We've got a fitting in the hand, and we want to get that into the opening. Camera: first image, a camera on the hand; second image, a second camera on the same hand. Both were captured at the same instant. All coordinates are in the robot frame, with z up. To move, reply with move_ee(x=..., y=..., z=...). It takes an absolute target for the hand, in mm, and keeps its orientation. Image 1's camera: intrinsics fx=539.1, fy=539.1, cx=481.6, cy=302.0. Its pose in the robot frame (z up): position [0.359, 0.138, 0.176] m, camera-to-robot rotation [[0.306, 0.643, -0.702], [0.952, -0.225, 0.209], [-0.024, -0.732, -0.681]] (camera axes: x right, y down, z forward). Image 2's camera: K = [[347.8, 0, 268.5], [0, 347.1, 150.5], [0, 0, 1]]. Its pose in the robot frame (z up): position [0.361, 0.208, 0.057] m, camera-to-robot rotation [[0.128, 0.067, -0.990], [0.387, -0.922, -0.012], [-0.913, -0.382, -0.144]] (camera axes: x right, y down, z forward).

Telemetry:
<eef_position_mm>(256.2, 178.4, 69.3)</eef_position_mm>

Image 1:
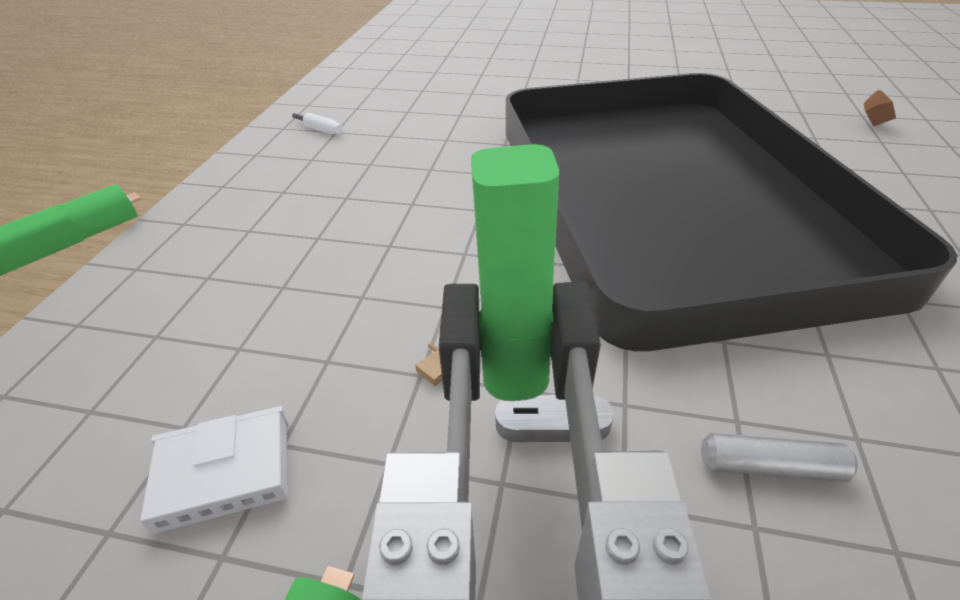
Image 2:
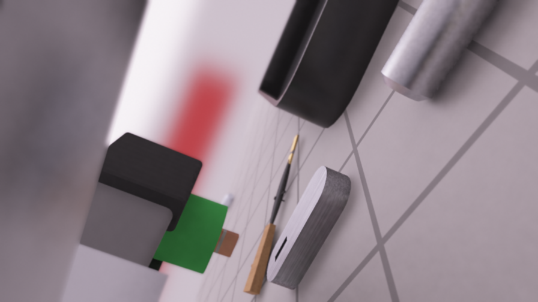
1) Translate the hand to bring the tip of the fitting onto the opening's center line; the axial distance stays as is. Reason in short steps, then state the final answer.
Now at (256.2, 178.4, 69.3)
Move by (-0.5, 3.8, 0.0)
x: 256.2 - 0.5 = 255.7
y: 178.4 + 3.8 = 182.2
z: 69.3 + 0.0 = 69.3
So: move_ee(x=255.7, y=182.2, z=69.3)

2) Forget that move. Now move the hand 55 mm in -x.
move_ee(x=201.2, y=178.4, z=69.3)
